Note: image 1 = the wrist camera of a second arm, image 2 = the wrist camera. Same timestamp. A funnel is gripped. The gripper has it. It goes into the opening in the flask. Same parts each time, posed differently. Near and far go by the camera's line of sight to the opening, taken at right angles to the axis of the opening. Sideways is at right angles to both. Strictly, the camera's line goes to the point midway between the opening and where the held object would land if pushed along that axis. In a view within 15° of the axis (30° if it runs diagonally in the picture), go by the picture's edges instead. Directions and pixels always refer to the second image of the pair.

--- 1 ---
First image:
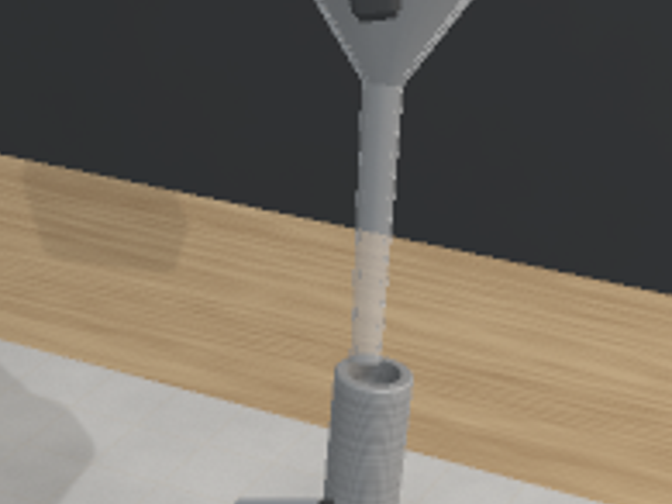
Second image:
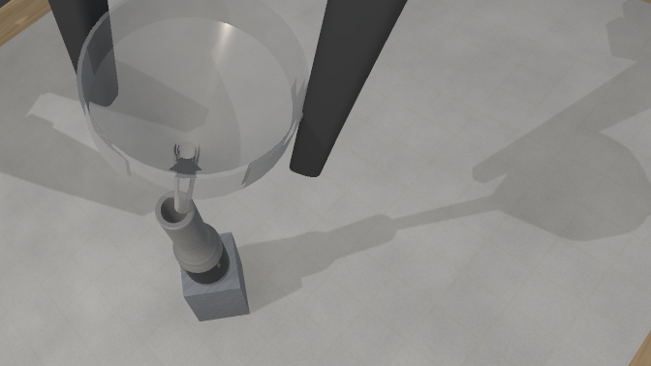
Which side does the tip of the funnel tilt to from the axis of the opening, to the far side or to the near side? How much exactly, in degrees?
far side, 8.8°
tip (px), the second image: (182, 205)
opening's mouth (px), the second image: (174, 209)
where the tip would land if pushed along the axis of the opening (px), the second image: (182, 206)
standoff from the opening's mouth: 1 mm

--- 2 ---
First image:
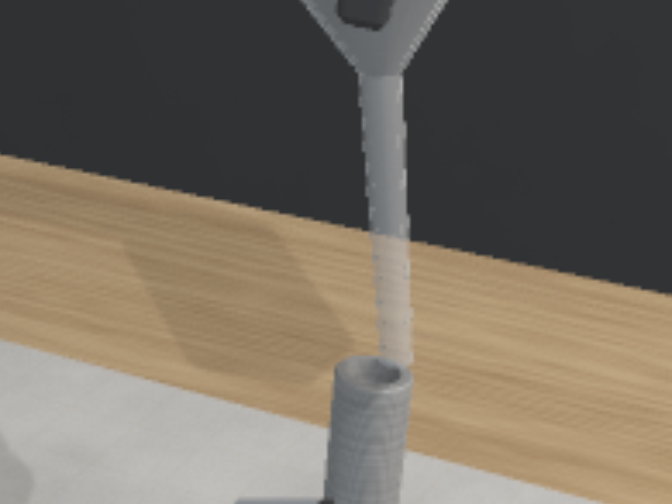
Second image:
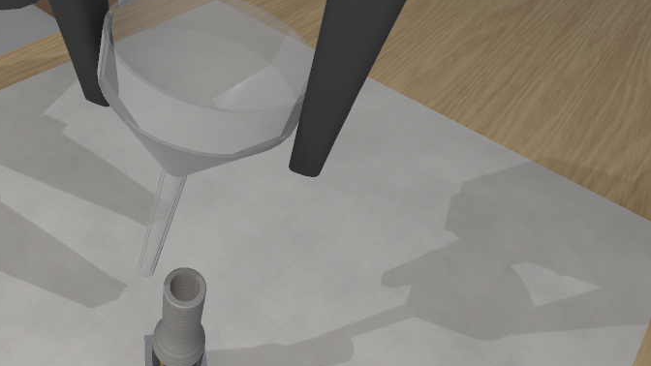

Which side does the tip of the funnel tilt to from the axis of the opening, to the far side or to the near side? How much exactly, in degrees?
near side, 6.1°
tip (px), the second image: (145, 269)
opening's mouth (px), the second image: (185, 286)
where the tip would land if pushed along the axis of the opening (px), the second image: (146, 281)
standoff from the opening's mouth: 8 mm

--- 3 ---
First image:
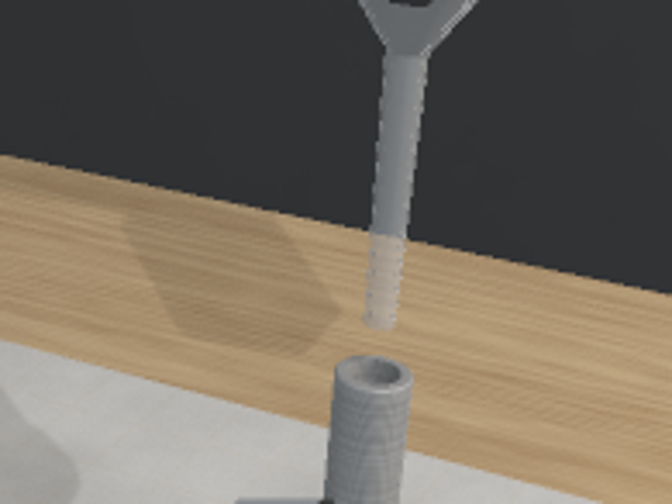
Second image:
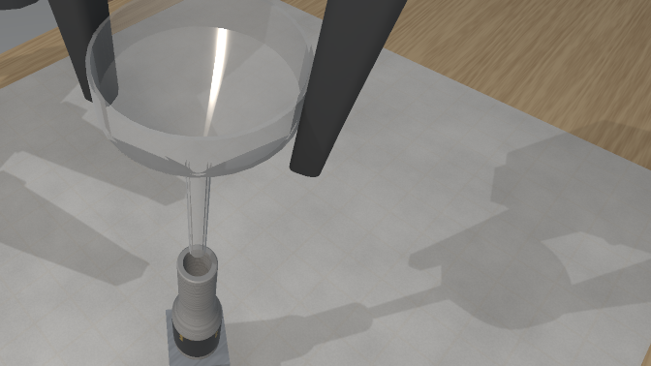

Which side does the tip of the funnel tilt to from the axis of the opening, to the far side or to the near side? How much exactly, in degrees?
0.0°
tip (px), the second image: (197, 249)
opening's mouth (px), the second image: (197, 262)
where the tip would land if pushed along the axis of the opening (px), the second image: (197, 262)
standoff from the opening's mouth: 8 mm

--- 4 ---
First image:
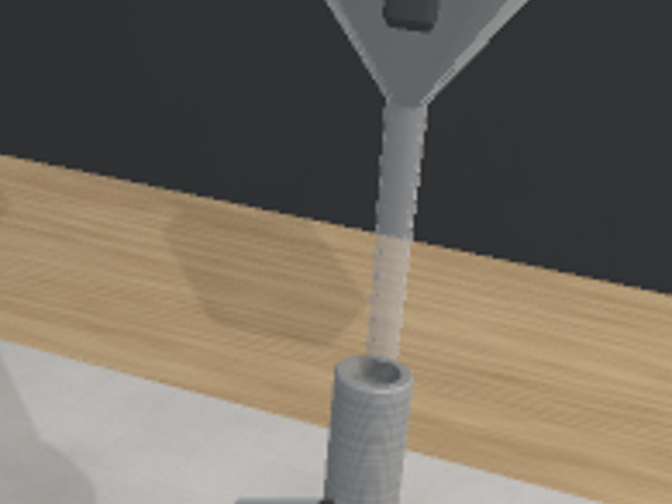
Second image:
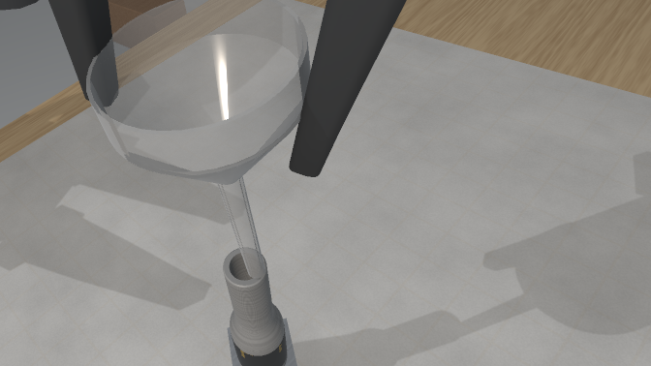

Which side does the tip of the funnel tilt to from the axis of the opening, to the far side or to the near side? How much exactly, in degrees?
near side, 2.2°
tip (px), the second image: (256, 270)
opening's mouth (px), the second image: (244, 266)
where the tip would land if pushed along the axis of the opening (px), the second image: (256, 272)
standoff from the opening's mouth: 1 mm
